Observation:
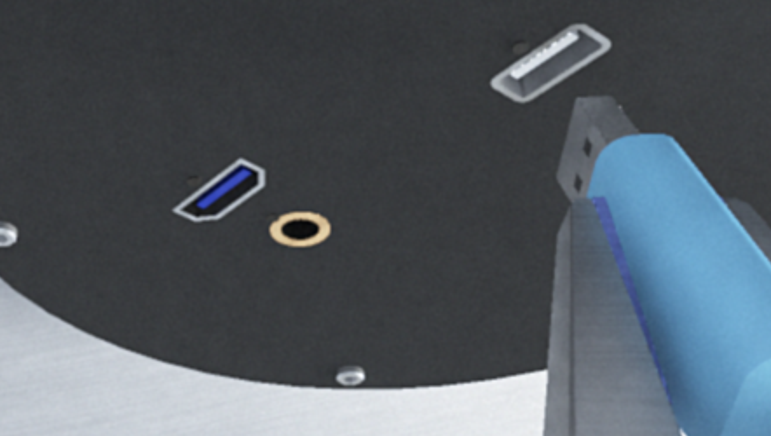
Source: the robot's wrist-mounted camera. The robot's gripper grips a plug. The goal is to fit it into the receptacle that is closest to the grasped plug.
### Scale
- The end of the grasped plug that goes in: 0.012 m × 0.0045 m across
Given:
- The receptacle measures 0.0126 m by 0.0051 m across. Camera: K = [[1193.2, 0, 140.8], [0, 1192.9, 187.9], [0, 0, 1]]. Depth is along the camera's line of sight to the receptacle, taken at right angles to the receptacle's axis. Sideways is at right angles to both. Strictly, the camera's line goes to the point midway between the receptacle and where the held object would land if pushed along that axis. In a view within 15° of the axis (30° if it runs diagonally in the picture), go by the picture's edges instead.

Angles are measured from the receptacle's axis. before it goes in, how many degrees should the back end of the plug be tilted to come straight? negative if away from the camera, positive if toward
-13.0°

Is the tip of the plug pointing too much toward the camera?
No

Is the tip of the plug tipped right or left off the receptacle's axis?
Left

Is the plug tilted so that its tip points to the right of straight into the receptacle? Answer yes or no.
no

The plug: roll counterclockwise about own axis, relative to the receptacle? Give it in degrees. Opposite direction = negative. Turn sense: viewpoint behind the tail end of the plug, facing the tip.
+35.1

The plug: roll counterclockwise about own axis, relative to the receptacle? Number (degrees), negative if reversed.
+35.1

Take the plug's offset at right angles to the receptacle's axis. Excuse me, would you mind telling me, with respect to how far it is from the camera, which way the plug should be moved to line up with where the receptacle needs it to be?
Nearer the camera

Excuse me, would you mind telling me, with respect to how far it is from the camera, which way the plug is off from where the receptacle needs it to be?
Too far from the camera

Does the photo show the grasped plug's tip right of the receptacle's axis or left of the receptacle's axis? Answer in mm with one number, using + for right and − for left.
+2.0

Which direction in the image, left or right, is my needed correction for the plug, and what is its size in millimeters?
Left, 2.0 mm

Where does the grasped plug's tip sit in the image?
[583, 137]

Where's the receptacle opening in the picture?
[549, 64]

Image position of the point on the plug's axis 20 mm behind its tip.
[652, 241]

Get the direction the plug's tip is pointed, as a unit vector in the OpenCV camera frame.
[-0.08, -0.60, 0.80]

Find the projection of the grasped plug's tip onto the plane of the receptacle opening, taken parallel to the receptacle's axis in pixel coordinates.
[570, 78]
